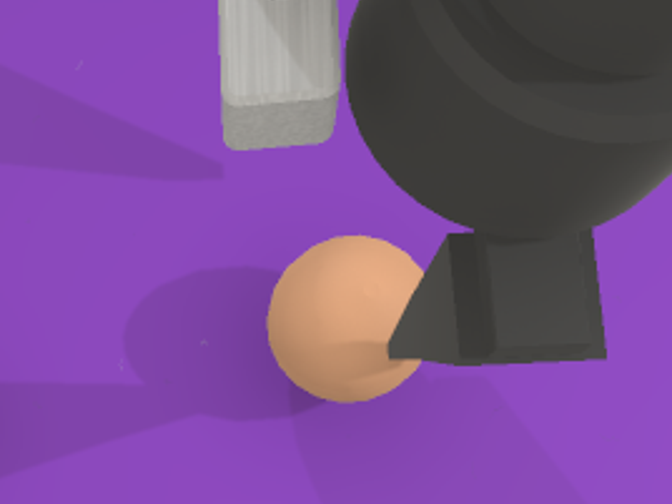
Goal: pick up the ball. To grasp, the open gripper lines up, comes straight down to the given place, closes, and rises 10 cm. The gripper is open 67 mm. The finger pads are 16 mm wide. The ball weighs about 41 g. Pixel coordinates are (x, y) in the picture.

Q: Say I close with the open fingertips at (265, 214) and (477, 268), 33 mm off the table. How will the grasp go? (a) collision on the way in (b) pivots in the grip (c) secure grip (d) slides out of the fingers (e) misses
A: d
